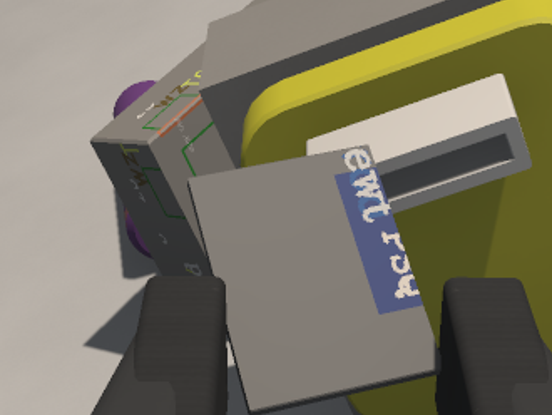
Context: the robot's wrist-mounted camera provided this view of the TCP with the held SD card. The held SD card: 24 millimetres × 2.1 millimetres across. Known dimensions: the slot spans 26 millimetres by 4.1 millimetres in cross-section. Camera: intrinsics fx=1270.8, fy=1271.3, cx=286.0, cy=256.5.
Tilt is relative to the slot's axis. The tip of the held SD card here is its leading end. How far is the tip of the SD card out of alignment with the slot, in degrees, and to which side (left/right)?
13 degrees, left

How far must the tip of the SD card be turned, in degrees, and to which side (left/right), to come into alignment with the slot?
13 degrees, right

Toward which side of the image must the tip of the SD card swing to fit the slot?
Right

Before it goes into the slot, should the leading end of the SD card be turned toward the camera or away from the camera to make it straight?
away

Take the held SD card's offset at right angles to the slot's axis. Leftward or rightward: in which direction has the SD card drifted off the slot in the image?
Leftward

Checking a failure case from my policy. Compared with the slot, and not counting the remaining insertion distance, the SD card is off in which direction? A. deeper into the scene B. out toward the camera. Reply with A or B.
B

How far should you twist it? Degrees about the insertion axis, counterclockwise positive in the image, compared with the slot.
+23
